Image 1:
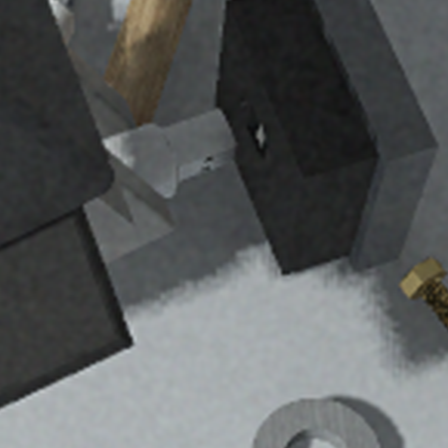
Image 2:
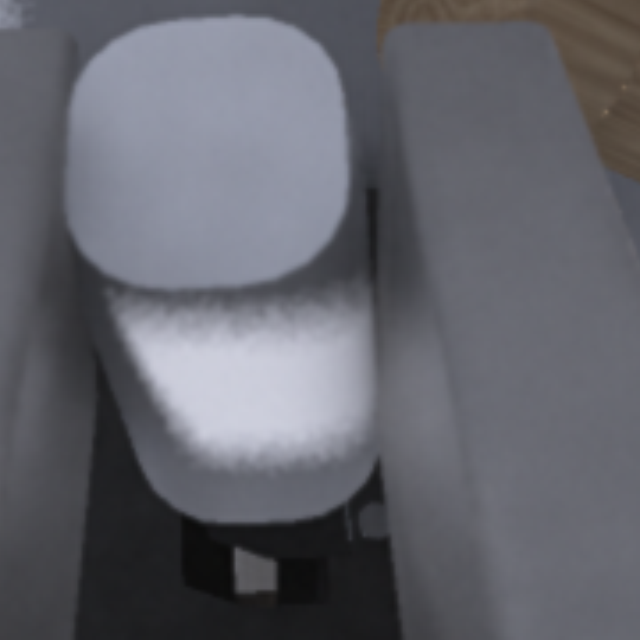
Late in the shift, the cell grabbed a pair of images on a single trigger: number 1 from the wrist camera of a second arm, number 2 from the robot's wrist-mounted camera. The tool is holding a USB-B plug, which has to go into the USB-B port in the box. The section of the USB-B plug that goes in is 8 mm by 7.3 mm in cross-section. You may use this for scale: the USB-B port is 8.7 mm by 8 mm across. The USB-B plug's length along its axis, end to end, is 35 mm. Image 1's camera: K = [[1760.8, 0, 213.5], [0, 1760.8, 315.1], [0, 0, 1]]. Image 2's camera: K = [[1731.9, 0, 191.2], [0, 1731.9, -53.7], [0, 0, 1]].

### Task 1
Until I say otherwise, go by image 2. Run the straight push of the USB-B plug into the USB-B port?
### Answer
No. Tilt the USB-B plug's tail end 5° right and 5° away from the camera, pivoting on its tip. Shift the USB-B plug 1.3 mm left. Then guide it straight in.
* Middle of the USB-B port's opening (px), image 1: [257, 134]
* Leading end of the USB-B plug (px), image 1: [226, 136]
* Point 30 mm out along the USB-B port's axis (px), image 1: [93, 183]
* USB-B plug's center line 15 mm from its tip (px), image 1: [148, 164]
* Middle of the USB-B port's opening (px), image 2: [253, 528]
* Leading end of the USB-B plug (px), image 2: [278, 484]
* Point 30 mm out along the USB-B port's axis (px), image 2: [254, 221]
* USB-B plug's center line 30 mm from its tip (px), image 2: [218, 206]
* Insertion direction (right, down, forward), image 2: [0.02, 0.68, 0.73]
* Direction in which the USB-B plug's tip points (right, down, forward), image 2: [0.12, 0.61, 0.78]
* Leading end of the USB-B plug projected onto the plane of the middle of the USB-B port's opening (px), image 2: [277, 527]
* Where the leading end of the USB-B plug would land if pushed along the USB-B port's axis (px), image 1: [254, 128]

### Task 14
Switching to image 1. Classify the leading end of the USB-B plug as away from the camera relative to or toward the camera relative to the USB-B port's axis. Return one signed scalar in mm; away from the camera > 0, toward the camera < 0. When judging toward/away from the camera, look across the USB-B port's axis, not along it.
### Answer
0.6
